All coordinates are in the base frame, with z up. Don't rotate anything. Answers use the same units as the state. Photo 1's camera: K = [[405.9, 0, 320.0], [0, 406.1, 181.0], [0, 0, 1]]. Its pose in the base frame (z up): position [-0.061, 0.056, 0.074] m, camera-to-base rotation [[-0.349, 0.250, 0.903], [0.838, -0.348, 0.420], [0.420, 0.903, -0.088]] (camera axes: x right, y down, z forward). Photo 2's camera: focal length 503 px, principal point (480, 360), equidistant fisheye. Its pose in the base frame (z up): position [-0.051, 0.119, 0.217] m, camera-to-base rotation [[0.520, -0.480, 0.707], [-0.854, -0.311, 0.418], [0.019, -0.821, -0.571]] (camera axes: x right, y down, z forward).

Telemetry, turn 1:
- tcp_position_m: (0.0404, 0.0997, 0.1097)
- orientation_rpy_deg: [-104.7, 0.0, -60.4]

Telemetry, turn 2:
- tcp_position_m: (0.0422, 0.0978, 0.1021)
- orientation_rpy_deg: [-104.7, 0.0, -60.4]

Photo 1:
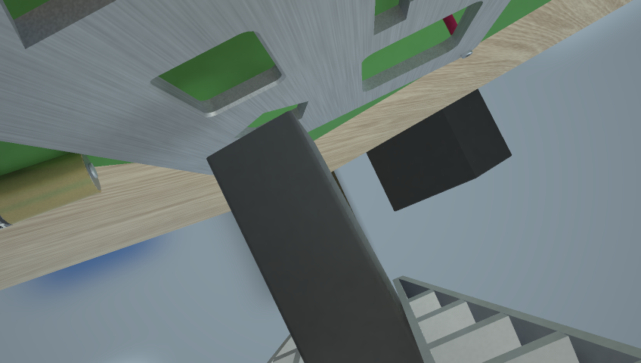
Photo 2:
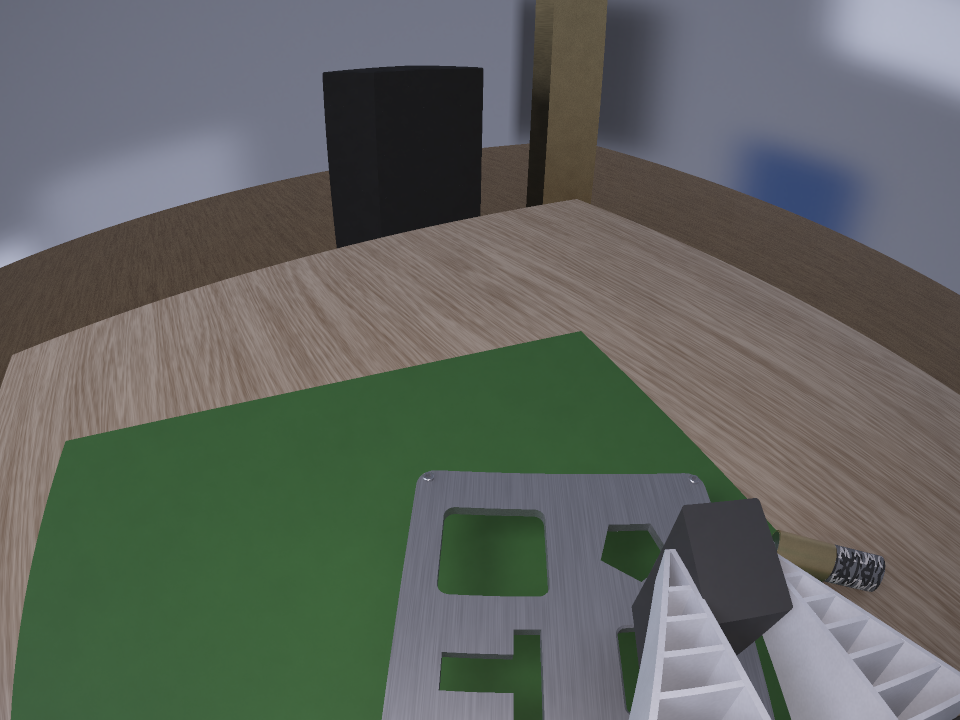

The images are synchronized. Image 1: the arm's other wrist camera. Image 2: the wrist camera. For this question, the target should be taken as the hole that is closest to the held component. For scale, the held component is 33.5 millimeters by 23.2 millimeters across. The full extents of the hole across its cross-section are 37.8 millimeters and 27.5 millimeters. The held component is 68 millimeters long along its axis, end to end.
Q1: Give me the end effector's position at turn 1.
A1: (0.0404, 0.0997, 0.1097)

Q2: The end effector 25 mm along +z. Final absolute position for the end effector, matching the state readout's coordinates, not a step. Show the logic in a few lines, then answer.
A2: Now at (0.0422, 0.0978, 0.1021)
Move by (0.0000, 0.0000, 0.0250)
x: 0.0422 + 0.0000 = 0.0422
y: 0.0978 + 0.0000 = 0.0978
z: 0.1021 + 0.0250 = 0.1271
Answer: (0.0422, 0.0978, 0.1271)
